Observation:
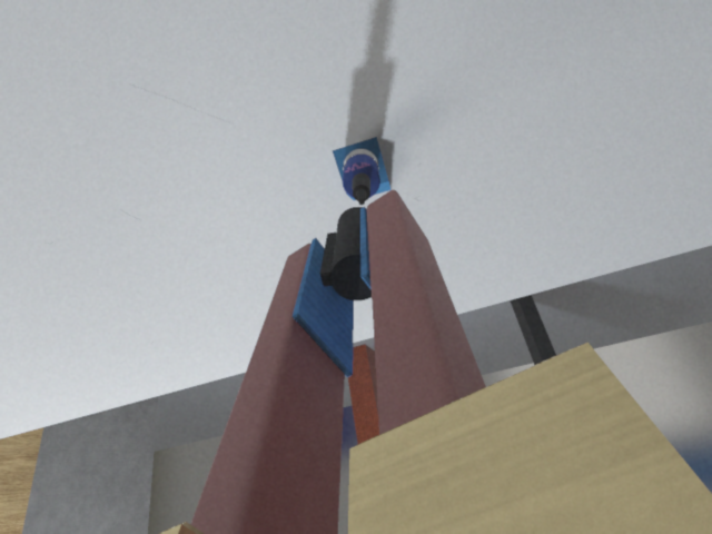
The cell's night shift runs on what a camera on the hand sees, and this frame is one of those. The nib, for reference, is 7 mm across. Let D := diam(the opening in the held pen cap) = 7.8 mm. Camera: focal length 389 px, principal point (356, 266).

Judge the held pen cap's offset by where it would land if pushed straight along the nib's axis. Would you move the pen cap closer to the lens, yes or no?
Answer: Yes
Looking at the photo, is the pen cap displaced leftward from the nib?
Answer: Yes
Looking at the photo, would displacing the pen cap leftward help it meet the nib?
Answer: No
